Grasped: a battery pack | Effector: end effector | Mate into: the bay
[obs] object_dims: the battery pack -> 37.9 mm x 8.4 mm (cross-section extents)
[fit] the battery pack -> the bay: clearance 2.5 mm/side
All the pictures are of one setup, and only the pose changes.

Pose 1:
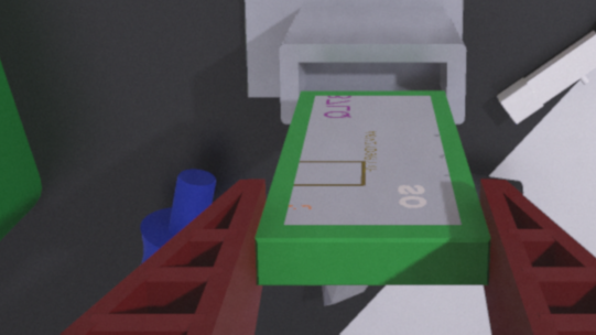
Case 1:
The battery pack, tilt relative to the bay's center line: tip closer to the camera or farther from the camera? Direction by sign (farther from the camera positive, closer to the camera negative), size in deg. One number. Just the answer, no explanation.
0
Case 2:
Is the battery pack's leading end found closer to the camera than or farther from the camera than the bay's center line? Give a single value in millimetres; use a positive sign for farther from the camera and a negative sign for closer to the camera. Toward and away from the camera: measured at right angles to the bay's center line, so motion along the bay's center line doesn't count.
0.0
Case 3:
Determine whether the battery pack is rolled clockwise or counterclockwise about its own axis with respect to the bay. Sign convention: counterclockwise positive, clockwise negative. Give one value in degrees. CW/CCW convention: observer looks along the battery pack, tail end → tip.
0
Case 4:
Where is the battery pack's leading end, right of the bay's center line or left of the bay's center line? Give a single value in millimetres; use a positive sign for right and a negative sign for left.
0.0
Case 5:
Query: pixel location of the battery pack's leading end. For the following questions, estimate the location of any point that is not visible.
(372, 105)
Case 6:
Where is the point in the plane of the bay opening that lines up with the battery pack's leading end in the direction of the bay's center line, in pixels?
(372, 84)

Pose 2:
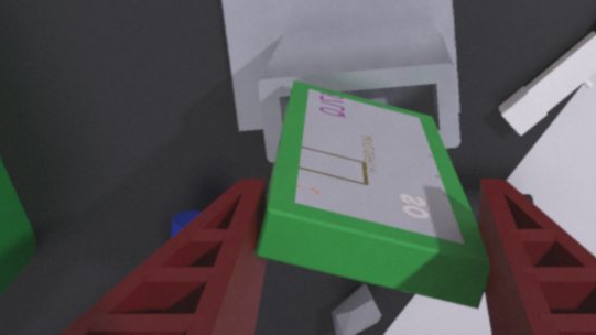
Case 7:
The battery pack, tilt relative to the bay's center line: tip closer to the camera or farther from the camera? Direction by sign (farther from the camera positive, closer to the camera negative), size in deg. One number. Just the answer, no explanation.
2
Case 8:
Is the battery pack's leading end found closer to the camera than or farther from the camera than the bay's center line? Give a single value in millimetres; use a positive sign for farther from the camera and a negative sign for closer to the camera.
-2.2
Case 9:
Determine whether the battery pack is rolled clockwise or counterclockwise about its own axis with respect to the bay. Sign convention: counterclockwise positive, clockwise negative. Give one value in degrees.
-21
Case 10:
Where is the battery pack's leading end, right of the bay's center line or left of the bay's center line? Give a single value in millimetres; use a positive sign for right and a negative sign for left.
-0.2
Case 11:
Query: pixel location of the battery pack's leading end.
(359, 112)
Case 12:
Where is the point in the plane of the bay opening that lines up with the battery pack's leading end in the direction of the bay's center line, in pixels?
(359, 105)

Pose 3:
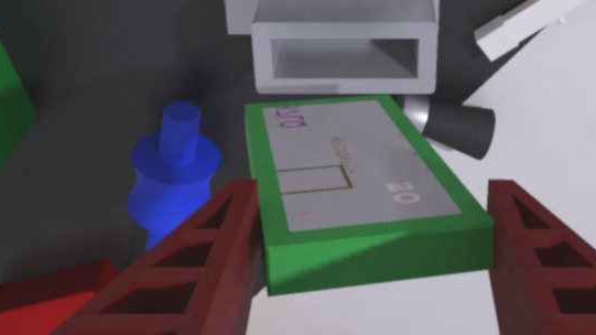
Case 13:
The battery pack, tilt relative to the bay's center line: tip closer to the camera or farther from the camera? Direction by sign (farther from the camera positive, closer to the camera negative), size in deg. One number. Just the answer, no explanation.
18
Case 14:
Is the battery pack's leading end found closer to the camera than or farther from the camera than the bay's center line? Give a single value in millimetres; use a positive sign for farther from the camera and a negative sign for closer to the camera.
2.4
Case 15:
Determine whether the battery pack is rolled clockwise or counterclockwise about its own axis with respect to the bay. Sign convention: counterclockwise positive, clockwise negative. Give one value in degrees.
-1
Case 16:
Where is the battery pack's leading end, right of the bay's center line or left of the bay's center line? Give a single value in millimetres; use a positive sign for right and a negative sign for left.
-6.1
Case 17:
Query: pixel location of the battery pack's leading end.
(318, 114)
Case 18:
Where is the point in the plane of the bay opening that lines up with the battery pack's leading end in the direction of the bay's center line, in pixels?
(323, 64)

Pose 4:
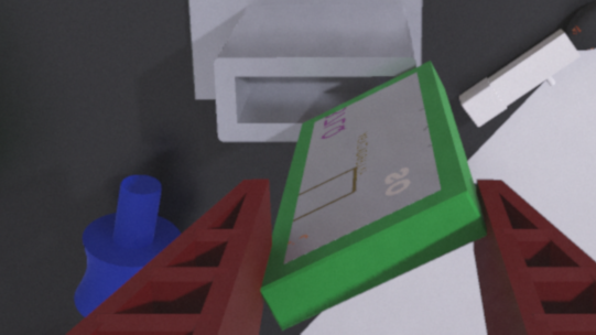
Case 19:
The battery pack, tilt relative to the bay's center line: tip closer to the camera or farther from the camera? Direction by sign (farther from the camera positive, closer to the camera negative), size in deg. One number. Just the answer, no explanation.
4
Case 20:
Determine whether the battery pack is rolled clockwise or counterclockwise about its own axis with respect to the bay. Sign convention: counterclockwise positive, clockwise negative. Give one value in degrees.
27
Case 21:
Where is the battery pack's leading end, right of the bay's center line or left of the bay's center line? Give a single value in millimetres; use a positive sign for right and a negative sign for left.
15.2
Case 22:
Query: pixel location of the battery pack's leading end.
(372, 105)
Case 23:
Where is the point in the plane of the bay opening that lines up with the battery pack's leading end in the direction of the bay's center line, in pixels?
(372, 100)

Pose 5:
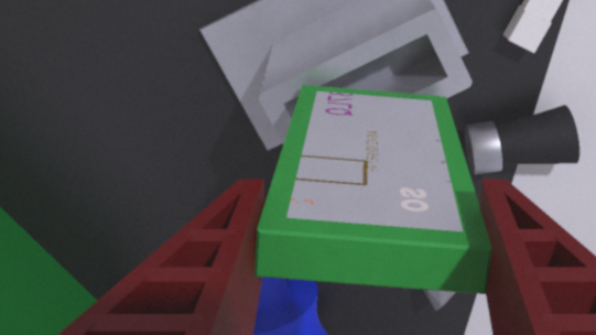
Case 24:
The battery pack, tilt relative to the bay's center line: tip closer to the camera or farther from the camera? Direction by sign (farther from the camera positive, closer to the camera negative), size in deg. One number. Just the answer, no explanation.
1
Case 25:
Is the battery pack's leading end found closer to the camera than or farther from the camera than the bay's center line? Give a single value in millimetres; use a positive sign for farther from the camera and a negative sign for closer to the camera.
3.0
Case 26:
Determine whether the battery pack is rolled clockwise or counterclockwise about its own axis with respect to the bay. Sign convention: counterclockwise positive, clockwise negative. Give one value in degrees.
-31
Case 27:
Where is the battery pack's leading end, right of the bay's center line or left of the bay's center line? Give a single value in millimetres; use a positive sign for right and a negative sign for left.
1.0
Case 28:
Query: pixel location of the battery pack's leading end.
(372, 105)
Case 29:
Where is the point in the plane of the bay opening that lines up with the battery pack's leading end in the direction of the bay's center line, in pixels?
(371, 100)
